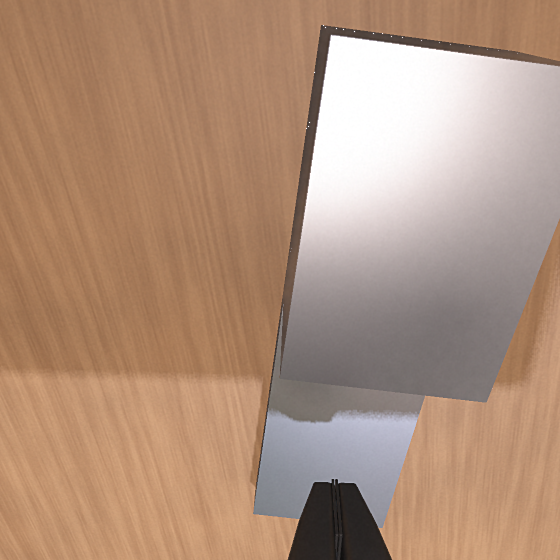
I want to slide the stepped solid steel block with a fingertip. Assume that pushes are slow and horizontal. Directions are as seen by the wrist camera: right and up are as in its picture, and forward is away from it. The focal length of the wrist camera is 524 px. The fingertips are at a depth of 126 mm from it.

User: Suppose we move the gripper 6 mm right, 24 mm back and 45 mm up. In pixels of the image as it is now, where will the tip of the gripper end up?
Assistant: (376, 317)

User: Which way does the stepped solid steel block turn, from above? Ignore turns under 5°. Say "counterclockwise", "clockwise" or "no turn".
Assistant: no turn

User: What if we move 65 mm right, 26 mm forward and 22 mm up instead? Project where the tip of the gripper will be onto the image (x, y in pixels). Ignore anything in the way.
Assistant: (547, 384)
